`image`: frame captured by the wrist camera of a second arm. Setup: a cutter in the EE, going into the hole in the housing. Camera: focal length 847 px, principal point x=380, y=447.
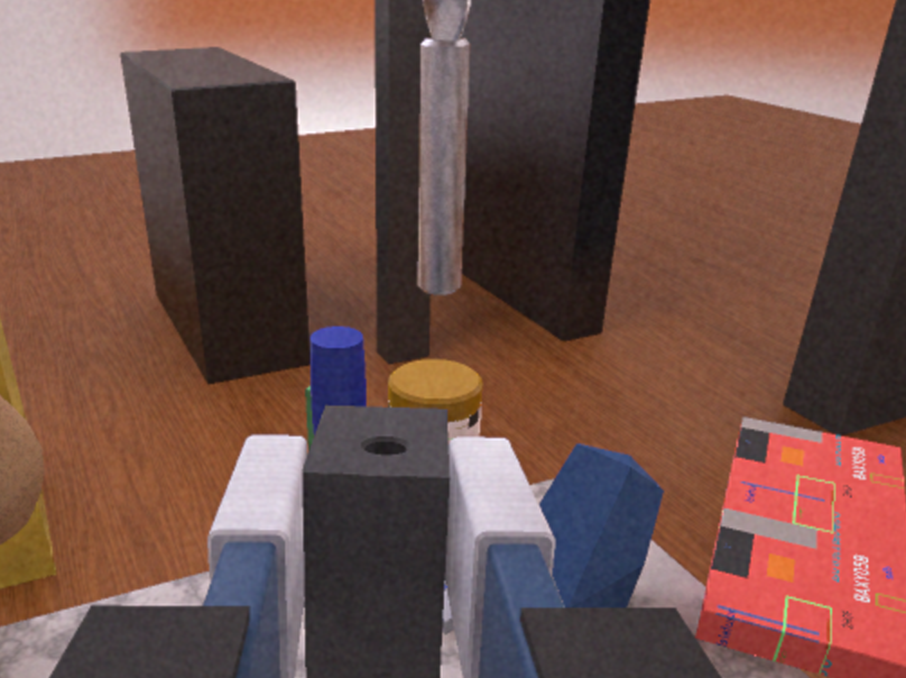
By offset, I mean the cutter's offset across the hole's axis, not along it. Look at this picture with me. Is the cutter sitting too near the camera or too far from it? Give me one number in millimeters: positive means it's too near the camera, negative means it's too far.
-2.1 mm
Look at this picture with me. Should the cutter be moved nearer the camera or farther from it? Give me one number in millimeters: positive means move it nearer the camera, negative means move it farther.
+2.1 mm
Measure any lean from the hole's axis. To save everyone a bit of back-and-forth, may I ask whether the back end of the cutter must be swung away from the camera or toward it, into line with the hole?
Away
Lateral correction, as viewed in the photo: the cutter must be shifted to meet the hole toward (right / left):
Left
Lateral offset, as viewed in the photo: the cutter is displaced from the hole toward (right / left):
Right
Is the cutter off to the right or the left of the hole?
It's off to the right.
